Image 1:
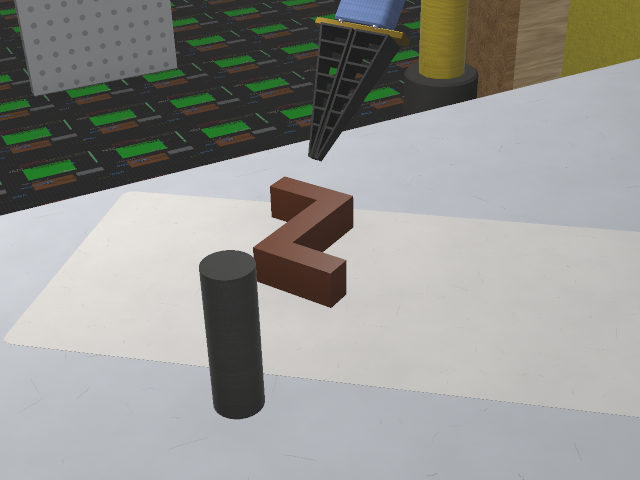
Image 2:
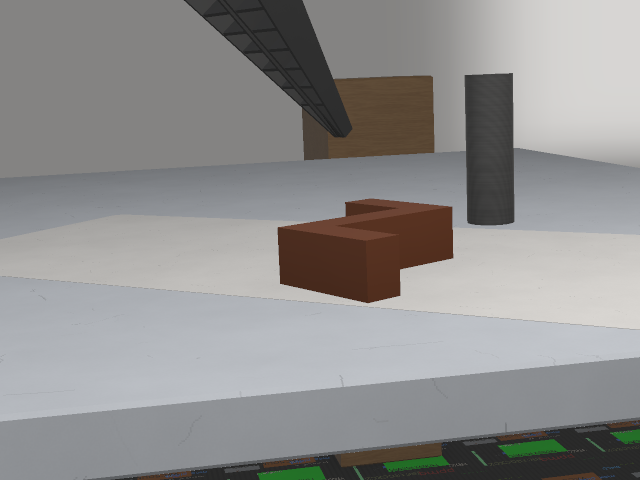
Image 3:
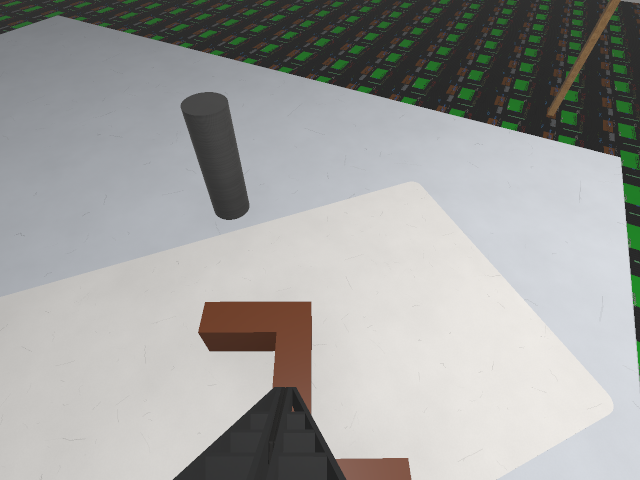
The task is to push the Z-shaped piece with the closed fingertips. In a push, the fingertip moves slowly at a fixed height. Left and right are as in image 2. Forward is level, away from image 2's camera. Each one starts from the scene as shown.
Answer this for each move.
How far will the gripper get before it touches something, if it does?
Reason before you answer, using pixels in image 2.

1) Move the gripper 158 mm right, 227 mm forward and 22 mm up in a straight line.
Path of the gripper's tip: [343, 133] to [535, 79]
Height above the table: 84 mm to 106 mm
After 199 mm, a finger hits the cylinder at [490, 88].
Answer: About 199 mm

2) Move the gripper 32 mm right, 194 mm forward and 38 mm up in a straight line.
Path of the gripper's tip: [343, 133] to [378, 66]
Height above the table: 84 mm to 121 mm
Nothing is in the way.
Answer: All the way

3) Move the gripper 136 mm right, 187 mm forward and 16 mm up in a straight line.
Path of the gripper's tip: [343, 133] to [516, 90]
Height above the table: 84 mm to 99 mm
After 202 mm, a finger hits the cylinder at [496, 90].
Answer: About 202 mm

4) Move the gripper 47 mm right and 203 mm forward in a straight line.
Path of the gripper's tip: [343, 133] to [398, 115]
Height above the table: 84 mm to 84 mm
Nothing is in the way.
Answer: All the way

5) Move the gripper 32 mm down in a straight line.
Path of the gripper's tip: [343, 133] to [345, 187]
Height above the table: 84 mm to 52 mm
Nothing is in the way.
Answer: All the way
